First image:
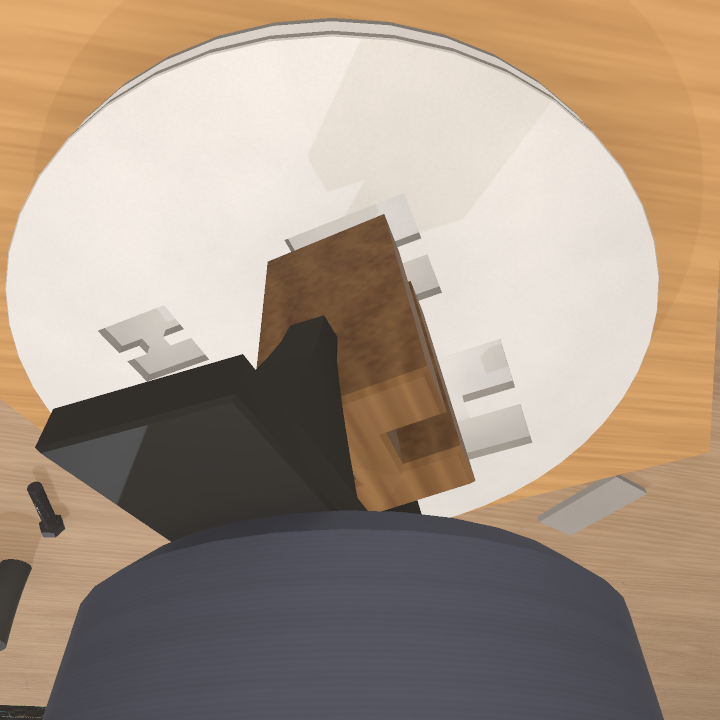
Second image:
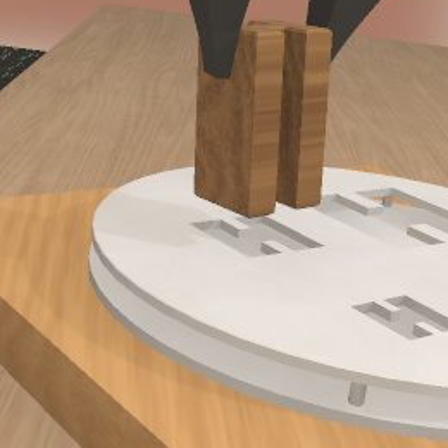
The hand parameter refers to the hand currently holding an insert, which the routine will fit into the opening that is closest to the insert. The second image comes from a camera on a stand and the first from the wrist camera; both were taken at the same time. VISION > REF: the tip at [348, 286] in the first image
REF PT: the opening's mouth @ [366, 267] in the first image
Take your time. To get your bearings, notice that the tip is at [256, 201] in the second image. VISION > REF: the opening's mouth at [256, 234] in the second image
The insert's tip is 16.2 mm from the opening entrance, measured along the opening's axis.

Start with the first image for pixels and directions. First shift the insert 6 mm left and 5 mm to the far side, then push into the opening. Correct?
No. That move goes the wrong way. Tilt the insert's back end 3° left and 5° to the far side, pivoting on its tip. Shift the insert 6 mm right and 5 mm to the far side. Then push it straight in.
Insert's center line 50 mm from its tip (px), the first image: [363, 398]
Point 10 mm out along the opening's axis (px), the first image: [368, 285]
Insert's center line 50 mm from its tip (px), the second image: [262, 74]
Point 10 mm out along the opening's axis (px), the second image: [259, 211]
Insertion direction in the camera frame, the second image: [-0.12, 0.95, 0.28]
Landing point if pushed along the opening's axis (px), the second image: [250, 239]
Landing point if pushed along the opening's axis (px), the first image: [347, 256]
